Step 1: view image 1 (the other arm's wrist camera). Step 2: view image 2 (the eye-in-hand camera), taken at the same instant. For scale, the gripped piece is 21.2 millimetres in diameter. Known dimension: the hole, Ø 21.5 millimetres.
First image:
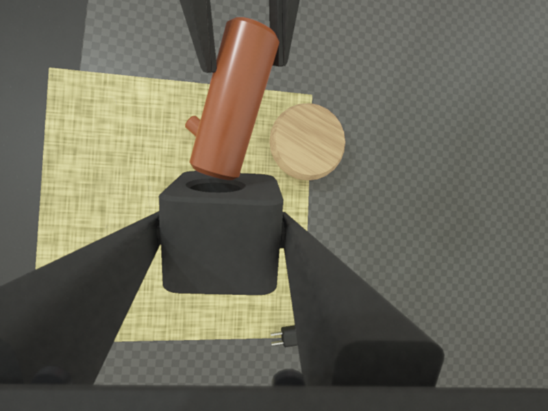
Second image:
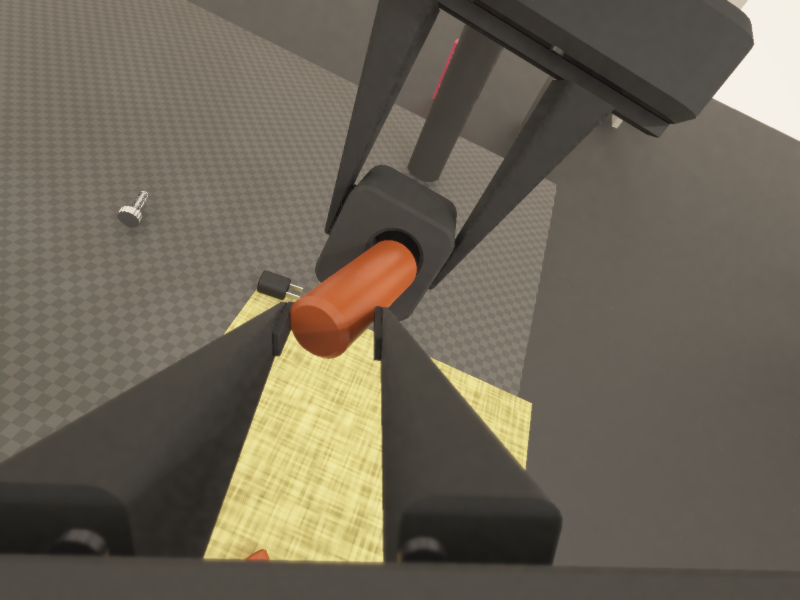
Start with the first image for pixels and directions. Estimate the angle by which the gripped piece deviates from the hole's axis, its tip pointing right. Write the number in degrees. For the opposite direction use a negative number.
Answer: -15

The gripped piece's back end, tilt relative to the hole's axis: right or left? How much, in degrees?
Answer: Right, 15°

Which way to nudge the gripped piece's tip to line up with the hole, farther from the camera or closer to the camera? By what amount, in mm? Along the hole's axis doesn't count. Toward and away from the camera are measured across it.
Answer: Closer, 0.9 mm

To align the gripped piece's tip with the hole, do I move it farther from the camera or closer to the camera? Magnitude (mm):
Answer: Closer, 0.9 mm

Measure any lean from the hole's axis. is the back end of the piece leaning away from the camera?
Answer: yes

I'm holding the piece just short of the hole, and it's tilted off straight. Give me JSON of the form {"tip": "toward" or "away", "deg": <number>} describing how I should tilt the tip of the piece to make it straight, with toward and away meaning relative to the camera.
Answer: {"tip": "away", "deg": 4}

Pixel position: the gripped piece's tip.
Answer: [213, 173]

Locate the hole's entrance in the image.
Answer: [216, 184]

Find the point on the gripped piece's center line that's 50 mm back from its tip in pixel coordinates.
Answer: [248, 50]

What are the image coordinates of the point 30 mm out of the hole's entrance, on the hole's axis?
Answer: [217, 109]

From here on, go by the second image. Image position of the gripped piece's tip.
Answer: [393, 264]

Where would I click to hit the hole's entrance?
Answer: [393, 256]

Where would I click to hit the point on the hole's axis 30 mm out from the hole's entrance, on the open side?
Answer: [380, 289]

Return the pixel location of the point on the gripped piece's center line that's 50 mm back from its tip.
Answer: [329, 319]

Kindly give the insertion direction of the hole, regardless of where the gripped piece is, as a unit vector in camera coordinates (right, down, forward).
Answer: [0.16, -0.47, 0.87]

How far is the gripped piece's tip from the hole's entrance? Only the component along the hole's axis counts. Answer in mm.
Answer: 4.5 mm

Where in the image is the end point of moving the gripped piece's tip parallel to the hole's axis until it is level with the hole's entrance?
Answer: [395, 259]

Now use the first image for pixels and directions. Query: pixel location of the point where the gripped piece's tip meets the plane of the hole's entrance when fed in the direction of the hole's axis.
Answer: [213, 184]
